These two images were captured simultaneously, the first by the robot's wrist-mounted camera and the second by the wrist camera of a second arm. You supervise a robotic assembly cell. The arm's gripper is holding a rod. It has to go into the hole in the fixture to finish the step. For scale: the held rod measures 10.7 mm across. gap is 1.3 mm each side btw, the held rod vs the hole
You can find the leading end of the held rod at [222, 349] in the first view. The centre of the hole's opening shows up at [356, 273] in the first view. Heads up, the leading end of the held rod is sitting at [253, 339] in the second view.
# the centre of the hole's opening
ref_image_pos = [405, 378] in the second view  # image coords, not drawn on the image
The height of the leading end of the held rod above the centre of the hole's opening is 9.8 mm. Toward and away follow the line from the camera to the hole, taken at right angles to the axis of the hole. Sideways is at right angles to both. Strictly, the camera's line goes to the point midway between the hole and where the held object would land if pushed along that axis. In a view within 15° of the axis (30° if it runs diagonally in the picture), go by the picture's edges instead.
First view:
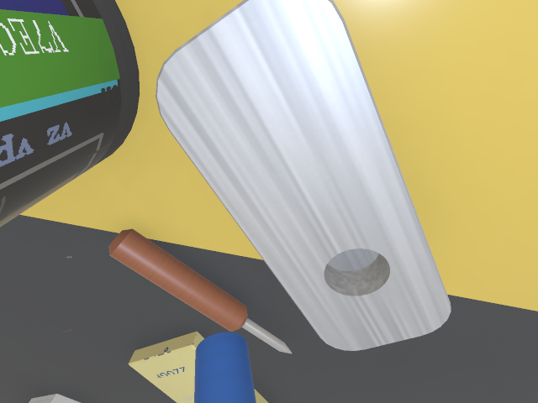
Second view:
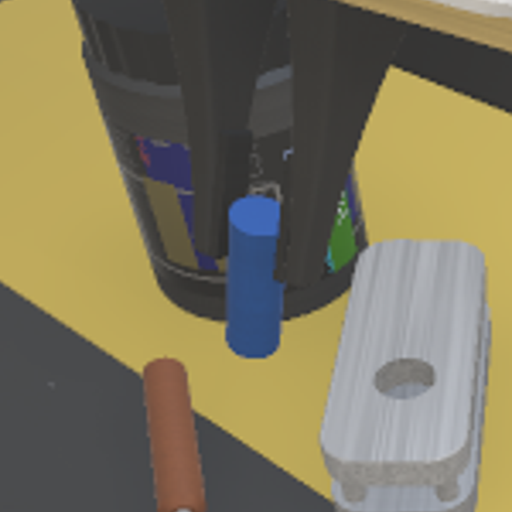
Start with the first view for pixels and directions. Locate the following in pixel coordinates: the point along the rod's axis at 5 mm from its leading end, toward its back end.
[223, 373]
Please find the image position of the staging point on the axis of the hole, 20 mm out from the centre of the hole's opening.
[382, 372]
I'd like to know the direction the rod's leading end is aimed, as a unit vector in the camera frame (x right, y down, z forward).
[-0.20, -0.48, 0.86]
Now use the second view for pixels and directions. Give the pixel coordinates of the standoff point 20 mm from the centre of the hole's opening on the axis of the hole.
[393, 307]
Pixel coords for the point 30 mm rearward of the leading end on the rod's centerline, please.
[258, 238]
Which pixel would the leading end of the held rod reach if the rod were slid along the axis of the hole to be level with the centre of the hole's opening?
[262, 374]
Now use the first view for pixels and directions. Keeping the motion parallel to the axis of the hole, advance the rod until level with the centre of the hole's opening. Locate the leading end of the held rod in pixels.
[231, 310]
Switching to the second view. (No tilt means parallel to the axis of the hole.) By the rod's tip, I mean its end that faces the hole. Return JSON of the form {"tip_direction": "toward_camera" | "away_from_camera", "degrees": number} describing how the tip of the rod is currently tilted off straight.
{"tip_direction": "away_from_camera", "degrees": 11}
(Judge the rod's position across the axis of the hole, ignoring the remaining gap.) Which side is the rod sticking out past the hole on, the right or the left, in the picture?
left
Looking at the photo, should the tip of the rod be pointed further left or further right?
It should be pointed further right.
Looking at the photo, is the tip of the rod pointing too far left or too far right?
It's pointing too far left.
